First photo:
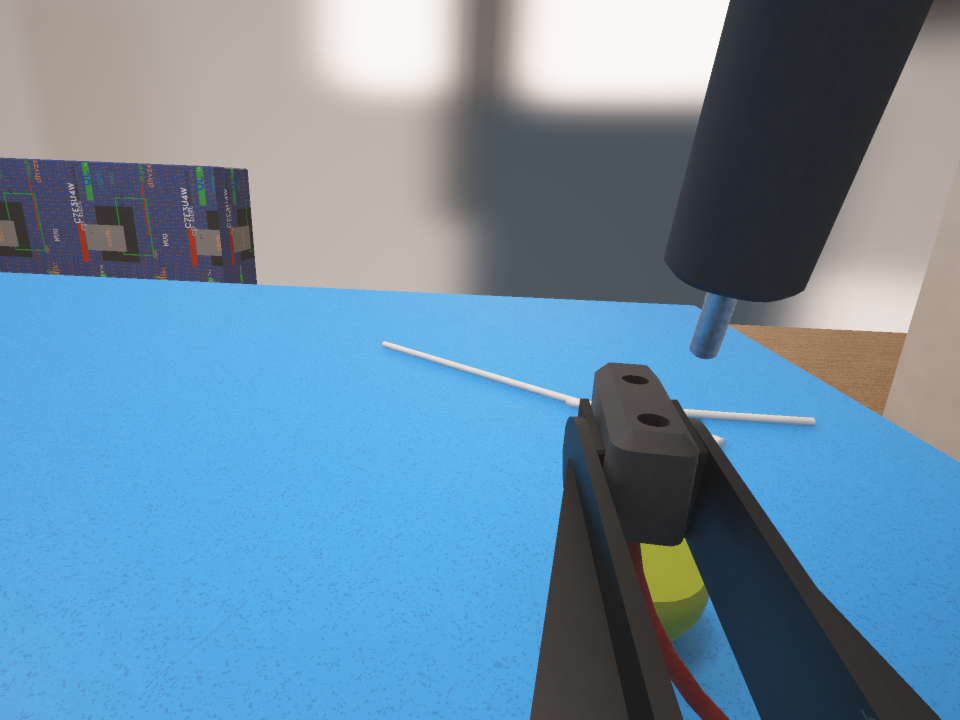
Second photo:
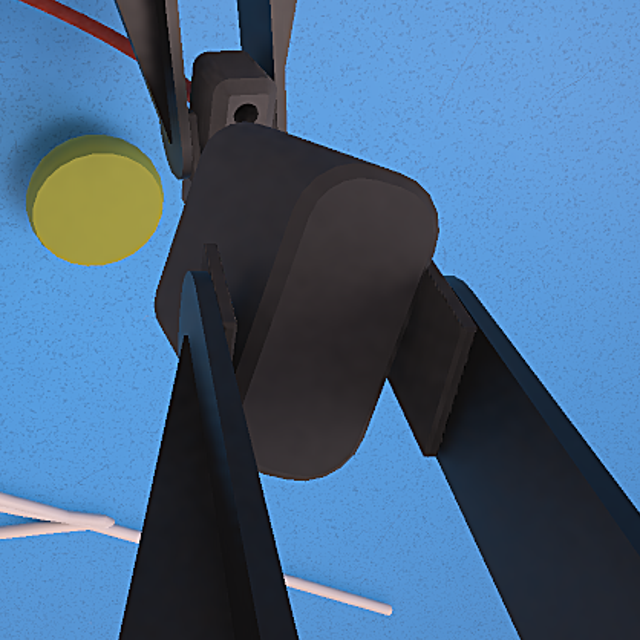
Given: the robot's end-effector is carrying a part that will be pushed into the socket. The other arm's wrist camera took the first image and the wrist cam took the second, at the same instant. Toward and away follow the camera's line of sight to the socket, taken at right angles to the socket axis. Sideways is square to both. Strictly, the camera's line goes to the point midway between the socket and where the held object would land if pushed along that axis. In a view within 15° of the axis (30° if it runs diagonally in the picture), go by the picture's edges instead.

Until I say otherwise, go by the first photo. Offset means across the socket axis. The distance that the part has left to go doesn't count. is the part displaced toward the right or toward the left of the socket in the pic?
toward the right
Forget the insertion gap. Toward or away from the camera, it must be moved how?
Toward the camera
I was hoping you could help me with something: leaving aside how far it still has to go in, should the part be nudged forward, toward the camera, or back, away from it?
forward
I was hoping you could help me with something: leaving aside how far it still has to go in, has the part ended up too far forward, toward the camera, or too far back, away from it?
back
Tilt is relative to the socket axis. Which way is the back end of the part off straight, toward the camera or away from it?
Toward the camera, by 17°.
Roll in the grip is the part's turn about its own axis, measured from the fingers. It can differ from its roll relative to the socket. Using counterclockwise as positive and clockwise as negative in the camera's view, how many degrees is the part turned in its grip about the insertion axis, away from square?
-16°
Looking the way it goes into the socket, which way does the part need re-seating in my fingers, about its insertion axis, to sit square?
Counterclockwise
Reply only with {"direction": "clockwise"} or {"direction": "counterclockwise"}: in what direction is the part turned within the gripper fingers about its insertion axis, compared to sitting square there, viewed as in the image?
{"direction": "clockwise"}
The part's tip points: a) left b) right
a
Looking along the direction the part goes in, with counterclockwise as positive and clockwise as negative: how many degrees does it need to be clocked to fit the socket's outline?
18°
